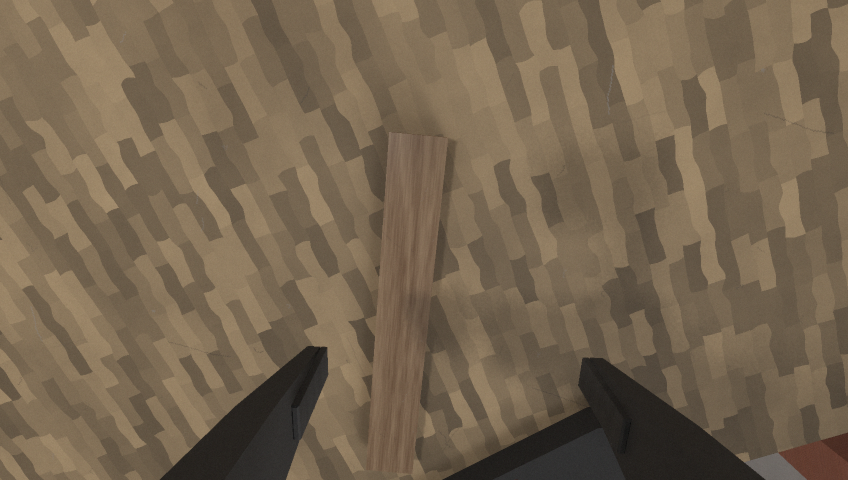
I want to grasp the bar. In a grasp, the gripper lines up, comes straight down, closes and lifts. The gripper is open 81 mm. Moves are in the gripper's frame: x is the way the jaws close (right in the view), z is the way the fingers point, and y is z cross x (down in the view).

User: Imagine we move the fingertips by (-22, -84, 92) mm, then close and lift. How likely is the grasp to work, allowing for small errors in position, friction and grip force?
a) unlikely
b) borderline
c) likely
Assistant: a

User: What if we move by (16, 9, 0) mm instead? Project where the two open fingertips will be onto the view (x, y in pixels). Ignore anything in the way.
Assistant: (377, 386) and (625, 396)

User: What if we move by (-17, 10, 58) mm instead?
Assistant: (323, 308) and (495, 315)
